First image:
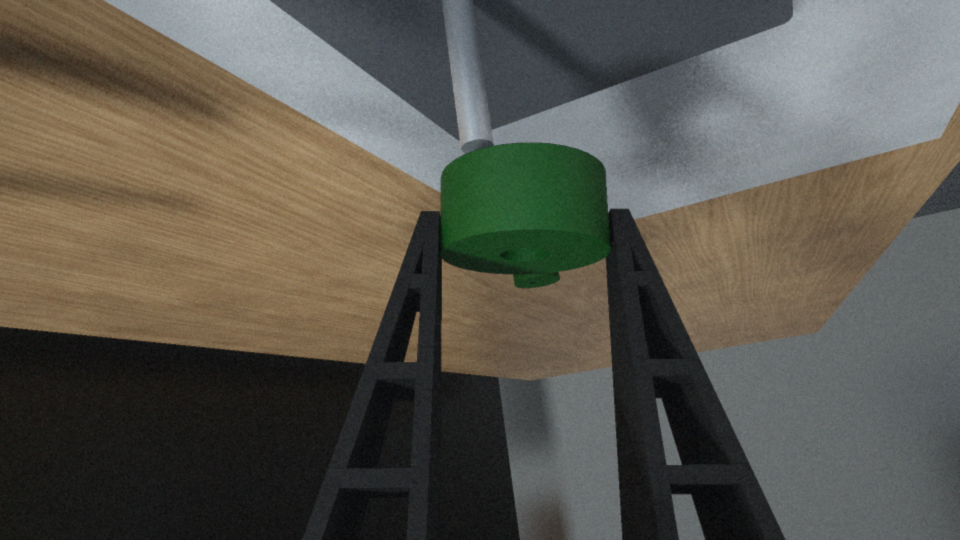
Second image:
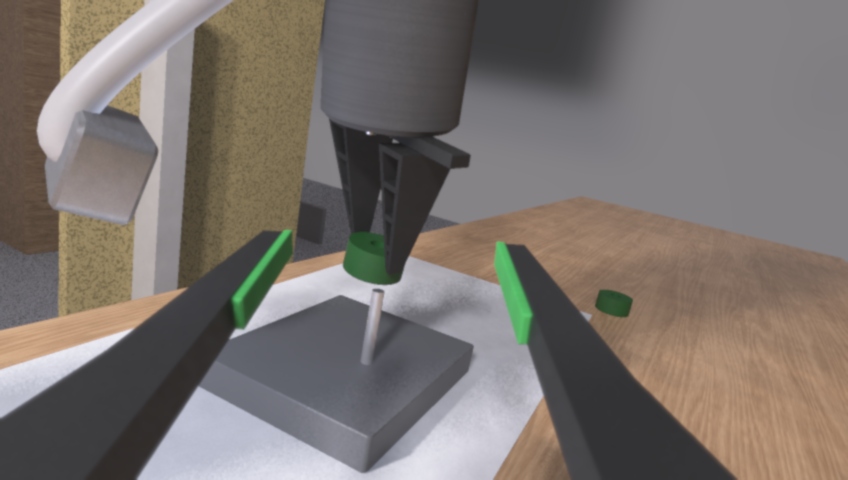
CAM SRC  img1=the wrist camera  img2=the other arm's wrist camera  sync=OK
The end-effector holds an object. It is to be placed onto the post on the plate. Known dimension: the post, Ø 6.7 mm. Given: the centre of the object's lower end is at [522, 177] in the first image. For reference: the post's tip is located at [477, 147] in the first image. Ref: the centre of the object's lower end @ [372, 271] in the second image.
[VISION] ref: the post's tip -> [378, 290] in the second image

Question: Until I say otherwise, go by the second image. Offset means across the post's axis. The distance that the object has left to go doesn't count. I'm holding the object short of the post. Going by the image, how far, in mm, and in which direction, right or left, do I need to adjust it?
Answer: 5.0 mm, right
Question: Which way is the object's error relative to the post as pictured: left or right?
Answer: Left
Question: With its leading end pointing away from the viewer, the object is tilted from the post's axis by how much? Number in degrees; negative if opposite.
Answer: 5
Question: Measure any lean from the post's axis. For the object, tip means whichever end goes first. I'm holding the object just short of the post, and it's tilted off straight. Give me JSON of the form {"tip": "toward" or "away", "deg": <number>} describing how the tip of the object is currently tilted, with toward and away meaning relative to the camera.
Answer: {"tip": "away", "deg": 5}
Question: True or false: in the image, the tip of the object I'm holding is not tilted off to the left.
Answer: False
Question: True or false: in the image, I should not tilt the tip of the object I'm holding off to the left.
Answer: True
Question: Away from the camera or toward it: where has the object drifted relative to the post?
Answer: Away from it
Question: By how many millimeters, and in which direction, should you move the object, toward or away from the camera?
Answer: 6.4 mm toward the camera
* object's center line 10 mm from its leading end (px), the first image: [524, 225]
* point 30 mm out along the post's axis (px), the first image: [497, 289]
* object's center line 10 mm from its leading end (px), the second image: [376, 254]
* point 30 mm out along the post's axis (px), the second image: [387, 236]
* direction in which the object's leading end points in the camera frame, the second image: [-0.27, 0.91, 0.31]
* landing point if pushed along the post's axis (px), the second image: [369, 285]
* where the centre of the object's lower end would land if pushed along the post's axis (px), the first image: [517, 141]
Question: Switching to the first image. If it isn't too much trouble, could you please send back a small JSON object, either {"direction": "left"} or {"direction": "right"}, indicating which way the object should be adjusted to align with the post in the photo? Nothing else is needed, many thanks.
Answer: {"direction": "left"}
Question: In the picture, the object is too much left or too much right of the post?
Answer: Too much right
